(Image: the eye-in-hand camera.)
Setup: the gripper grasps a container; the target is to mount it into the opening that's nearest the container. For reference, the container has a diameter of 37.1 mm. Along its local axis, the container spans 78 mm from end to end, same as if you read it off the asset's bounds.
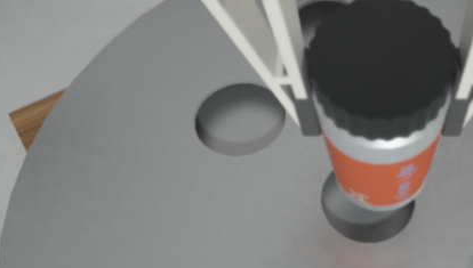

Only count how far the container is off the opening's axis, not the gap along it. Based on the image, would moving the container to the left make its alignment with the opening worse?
No
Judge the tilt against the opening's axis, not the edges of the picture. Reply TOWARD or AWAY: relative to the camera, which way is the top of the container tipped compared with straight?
TOWARD
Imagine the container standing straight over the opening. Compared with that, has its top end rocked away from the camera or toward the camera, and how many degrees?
Toward the camera, 6 degrees.
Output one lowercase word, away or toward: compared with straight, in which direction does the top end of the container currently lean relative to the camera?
toward
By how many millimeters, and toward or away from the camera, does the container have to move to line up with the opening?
5 mm toward the camera.
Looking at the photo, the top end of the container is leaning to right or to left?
left
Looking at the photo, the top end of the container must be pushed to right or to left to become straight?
right
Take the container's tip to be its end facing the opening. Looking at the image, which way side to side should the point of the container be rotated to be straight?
Left
